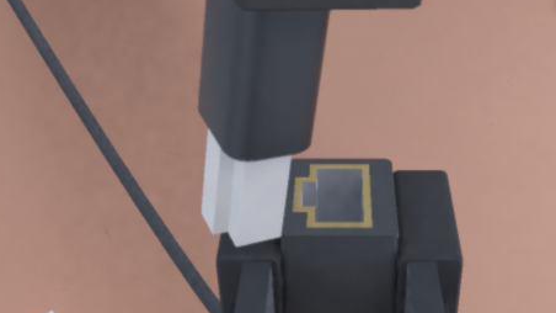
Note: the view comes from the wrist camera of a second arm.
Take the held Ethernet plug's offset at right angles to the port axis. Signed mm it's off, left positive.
14.3 mm
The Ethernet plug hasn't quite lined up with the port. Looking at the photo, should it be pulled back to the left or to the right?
It should be pulled back to the right.
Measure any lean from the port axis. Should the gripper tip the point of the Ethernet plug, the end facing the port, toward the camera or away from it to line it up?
Away from it
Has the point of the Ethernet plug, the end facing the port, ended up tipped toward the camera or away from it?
Toward the camera
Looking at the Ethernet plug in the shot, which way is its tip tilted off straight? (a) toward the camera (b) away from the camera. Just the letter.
a
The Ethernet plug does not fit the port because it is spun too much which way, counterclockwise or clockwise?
counterclockwise
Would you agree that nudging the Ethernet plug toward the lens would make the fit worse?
Yes
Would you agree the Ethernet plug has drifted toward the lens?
Yes
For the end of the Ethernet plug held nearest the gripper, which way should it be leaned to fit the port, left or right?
left
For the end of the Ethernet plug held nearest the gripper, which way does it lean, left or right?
right
